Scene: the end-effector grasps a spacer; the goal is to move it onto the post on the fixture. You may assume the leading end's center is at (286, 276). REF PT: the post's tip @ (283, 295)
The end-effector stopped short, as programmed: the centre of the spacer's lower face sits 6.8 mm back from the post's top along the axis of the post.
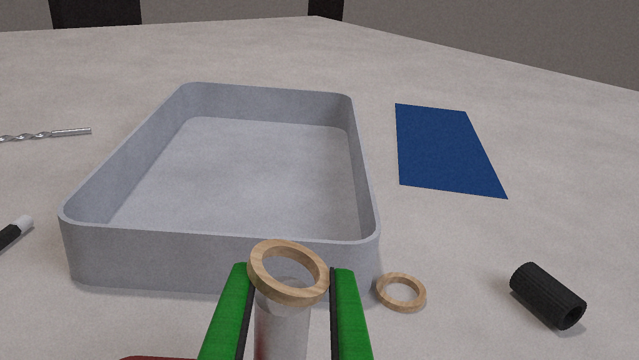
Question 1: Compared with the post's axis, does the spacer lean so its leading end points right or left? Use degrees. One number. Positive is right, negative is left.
-16

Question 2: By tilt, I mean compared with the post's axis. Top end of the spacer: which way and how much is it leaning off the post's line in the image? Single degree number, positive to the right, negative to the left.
16°

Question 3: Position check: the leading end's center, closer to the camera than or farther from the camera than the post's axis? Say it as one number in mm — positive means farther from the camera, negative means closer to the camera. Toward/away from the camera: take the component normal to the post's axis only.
0.5

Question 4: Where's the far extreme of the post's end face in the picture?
(284, 276)

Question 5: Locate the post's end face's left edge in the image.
(254, 293)

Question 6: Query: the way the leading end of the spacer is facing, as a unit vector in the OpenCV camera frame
[-0.35, 0.84, 0.42]

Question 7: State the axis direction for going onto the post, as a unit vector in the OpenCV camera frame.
[-0.08, 0.88, 0.47]

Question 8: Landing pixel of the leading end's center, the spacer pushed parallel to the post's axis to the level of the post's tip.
(285, 294)
